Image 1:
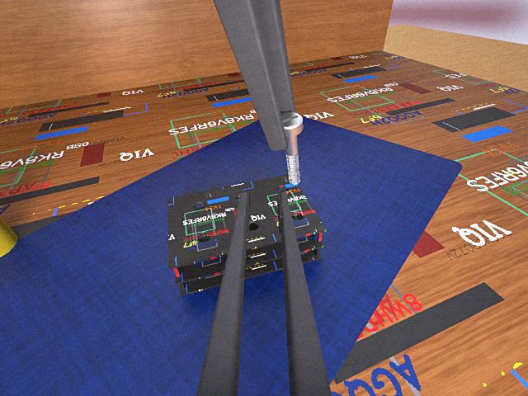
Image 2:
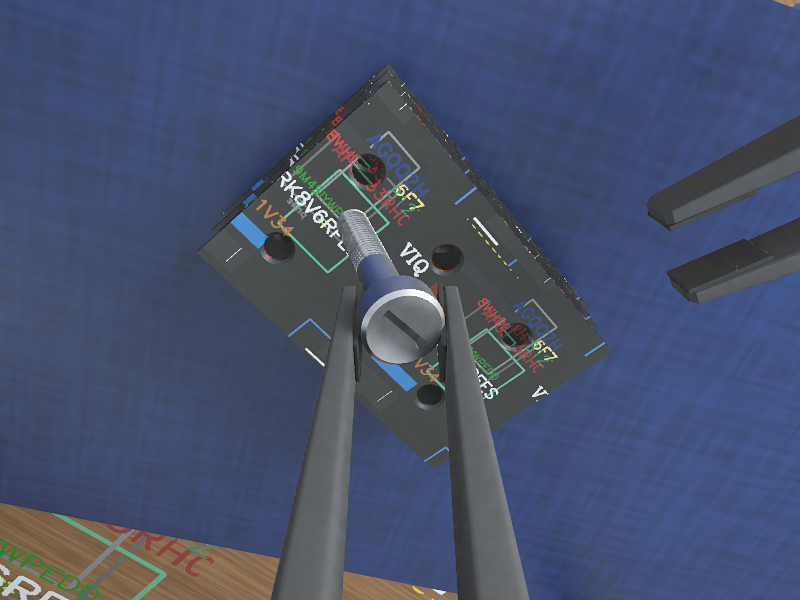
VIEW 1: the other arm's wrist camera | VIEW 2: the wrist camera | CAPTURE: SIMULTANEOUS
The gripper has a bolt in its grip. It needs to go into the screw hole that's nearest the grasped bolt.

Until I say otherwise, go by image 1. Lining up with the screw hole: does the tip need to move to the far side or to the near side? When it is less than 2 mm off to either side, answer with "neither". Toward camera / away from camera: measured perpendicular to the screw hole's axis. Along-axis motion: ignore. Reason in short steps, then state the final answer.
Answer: Image 1: tip at (294, 180), screw hole at (297, 215)
Image 2: tip at (352, 223), screw hole at (367, 172)
Let g be the gap along the axis, d the offset away from image 1's camera, and s the offset to the right in image 1
s ≈ -3.6 mm
In image 1 it looks 30.5 mm out along the axis: 0.73 g + 0.68 d + 0.01 s = 30.5
In image 2 it looks -2.7 mm across the axis (right is positive): -0.9 d - 0.44 s = -2.7
Solving: g = 37.4 mm, d = 4.8 mm
Answer: Near side
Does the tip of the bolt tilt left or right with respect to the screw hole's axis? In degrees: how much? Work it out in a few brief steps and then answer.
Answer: Tip at (294, 180)
50 mm back along its center line: (290, 135)
If it were straight, that would be at (296, 127)
The difference has a component of 5.5 px left
At about 1.33 px/mm, that's 5.5 / 1.33 = 4.1 mm
Its back end leans asin(4.1 / 50) = 5° that way, so its tip points right
Answer: 5° right
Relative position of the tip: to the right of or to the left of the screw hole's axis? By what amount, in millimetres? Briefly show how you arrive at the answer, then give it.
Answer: Tip at (294, 180), screw hole at (297, 215)
Gap along the axis ≈ 37.3 mm
Pushed straight in, it lands at (293, 211)
Its miss has a component of 3.8 px left
Scale that way ≈ 1.05 px/mm
Offset = 3.8 / 1.05 = 3.6 mm
Answer: 3.6 mm left
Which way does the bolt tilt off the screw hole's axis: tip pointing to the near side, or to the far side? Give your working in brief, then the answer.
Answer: If it were straight, the bolt would be seen about 54° from end-on
It's seen about 42° from end-on
Its back end leans 54 - 42 = 12° to the near side, so its tip points to the far side
Answer: Far side
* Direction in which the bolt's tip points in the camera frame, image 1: [0.15, 0.62, 0.77]
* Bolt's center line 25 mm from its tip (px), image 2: (368, 257)
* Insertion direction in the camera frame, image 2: [-0.01, -0.46, 0.89]
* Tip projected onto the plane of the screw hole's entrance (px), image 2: (357, 185)
